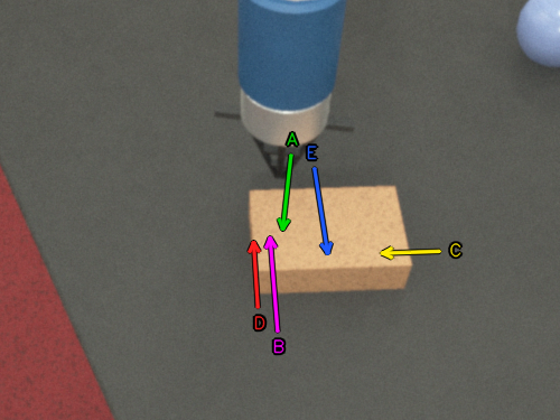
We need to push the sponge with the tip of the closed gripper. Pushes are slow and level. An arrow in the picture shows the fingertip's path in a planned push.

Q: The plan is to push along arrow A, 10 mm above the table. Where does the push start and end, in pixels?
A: From [291, 155] to [282, 229]

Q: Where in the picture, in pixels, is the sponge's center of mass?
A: [325, 238]

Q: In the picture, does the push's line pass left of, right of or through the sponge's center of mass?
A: Left of it

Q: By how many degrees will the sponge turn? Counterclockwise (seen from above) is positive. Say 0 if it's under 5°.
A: 18
